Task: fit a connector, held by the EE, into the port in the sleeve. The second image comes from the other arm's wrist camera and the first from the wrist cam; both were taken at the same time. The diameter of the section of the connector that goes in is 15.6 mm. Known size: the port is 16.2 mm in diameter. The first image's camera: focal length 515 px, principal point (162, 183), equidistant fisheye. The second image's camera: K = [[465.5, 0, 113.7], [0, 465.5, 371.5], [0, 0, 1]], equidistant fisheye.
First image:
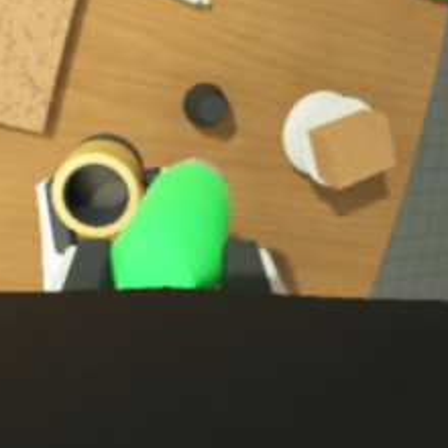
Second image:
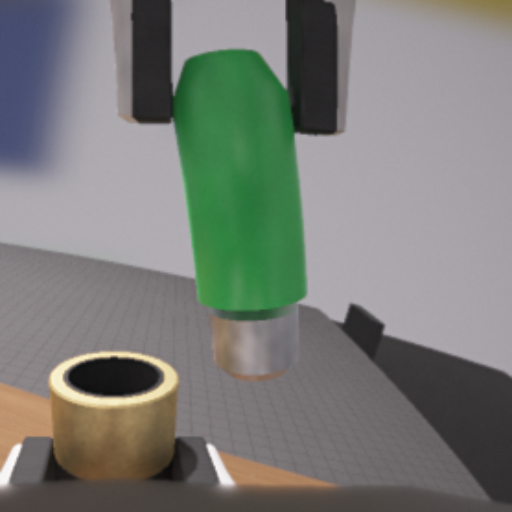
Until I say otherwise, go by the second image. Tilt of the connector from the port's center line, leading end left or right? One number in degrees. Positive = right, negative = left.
9.2

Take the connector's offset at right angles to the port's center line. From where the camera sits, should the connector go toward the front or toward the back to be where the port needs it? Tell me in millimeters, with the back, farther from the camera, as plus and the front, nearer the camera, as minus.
-5.0 mm

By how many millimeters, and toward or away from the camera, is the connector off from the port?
5.0 mm away from the camera.

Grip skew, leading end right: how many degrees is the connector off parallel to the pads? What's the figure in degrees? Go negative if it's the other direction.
9.2
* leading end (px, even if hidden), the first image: (196, 185)
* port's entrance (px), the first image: (95, 196)
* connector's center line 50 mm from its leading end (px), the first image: (161, 279)
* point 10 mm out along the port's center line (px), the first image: (89, 209)
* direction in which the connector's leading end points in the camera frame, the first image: [0.17, -0.30, 0.94]
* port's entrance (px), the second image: (113, 375)
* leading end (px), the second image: (257, 368)
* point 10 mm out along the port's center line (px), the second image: (113, 321)
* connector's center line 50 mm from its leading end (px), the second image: (226, 81)
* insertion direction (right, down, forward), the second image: [0.00, 0.91, 0.41]
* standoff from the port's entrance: 0.10 cm
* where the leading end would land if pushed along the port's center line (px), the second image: (256, 373)
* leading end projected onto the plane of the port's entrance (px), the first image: (196, 184)

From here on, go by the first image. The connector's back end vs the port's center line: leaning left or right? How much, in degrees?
left, 9.1°

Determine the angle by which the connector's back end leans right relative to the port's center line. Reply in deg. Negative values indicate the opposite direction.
-9.1
